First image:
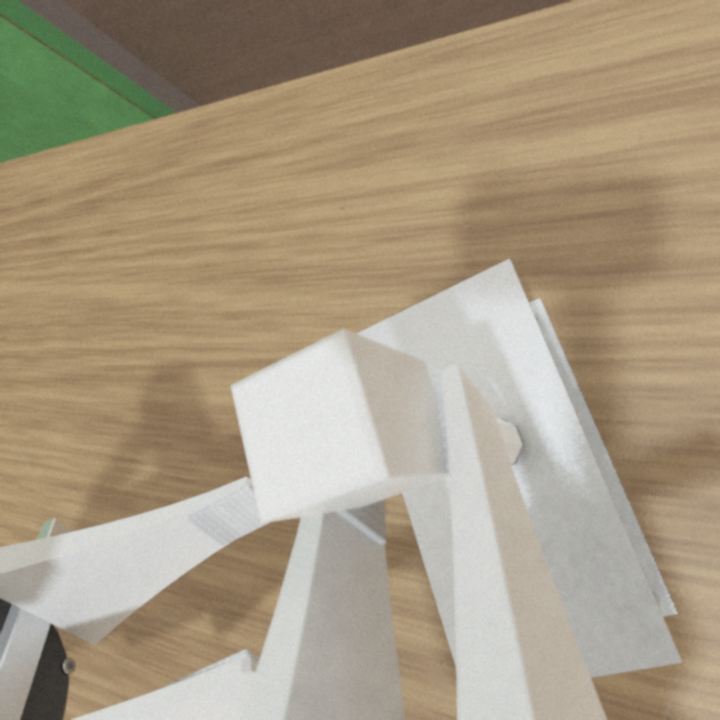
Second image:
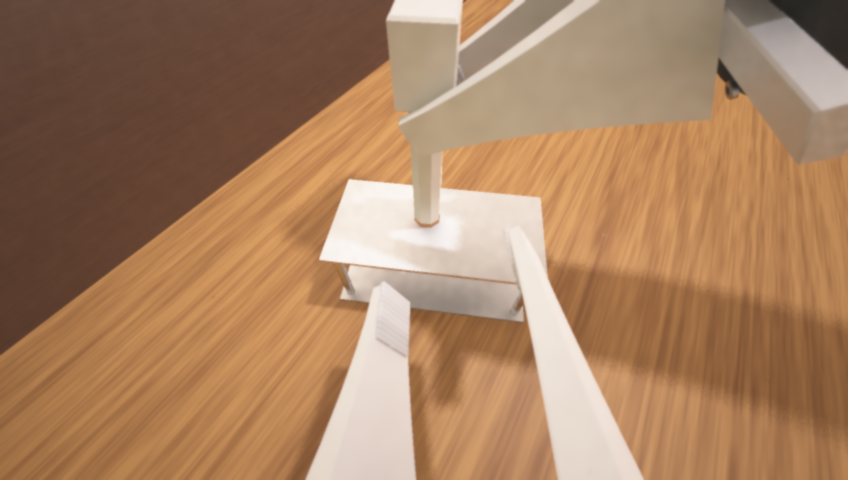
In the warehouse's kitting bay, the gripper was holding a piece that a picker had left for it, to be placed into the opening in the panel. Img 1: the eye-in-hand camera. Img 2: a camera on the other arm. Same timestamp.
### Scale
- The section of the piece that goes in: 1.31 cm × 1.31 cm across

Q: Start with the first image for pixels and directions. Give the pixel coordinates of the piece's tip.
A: (496, 443)
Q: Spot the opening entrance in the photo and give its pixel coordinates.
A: (499, 443)
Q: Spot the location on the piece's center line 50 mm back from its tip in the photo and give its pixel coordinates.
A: (430, 437)
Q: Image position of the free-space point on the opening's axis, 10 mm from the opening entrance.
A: (489, 442)
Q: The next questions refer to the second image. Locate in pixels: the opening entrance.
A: (427, 217)
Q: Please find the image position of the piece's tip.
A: (427, 213)
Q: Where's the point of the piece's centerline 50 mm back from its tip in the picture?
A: (426, 136)
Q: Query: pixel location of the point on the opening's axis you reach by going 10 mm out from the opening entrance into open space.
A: (427, 205)
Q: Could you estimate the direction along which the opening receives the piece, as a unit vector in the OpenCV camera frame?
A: [0.01, 0.56, 0.83]
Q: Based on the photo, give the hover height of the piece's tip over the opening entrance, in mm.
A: 3.0 mm
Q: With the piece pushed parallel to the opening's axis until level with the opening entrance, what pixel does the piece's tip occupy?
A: (427, 217)
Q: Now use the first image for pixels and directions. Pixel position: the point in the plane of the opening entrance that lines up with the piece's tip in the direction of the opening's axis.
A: (499, 443)
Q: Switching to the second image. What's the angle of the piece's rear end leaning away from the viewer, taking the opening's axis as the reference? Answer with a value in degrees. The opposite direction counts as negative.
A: 0
